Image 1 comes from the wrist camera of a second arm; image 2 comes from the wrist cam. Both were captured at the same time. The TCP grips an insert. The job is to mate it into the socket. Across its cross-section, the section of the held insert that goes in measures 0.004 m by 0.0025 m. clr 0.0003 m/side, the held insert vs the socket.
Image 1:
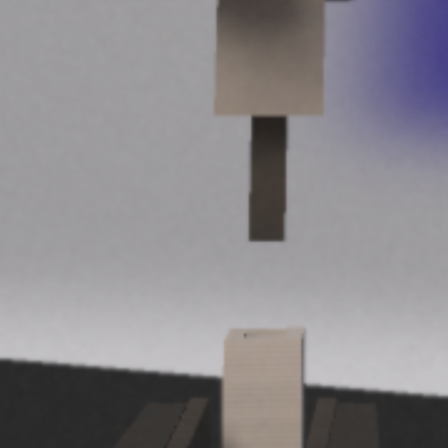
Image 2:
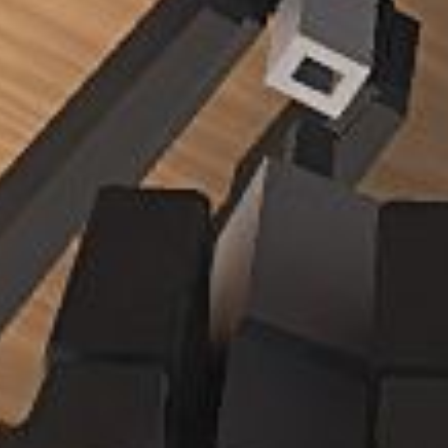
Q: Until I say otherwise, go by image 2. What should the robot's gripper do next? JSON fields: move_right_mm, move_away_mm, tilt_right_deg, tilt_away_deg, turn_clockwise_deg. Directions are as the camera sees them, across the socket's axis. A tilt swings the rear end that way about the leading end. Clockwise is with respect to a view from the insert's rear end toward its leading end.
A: {"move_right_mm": -0.2, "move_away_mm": 0.2, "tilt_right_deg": -1, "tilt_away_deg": 0, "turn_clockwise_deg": 3}
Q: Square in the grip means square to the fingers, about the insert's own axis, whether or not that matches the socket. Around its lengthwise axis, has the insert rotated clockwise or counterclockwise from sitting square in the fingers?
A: Clockwise
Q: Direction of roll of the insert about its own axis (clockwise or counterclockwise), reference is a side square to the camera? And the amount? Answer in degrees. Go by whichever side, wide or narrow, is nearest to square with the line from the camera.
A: Hard to tell from this view: probably between 45° clockwise and 16° clockwise. A closer look or another angle would help.
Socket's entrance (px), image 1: x=265, y=334
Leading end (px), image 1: x=266, y=240
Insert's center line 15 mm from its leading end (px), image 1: x=269, y=103
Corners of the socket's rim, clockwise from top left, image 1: x=245, y=331, x=286, y=331, x=285, y=336, x=242, y=337
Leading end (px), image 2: x=311, y=132
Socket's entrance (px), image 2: x=317, y=76
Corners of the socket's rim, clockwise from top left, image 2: x=305, y=55, x=345, y=75, x=330, y=97, x=289, y=77
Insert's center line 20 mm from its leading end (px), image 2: x=297, y=265
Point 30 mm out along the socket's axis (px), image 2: x=293, y=265
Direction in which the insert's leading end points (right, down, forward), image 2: [-0.03, -0.49, 0.87]
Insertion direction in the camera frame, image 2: [-0.02, -0.49, 0.87]
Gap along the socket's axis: 1.00 cm
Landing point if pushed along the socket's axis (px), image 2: x=319, y=75
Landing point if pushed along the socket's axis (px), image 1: x=265, y=333
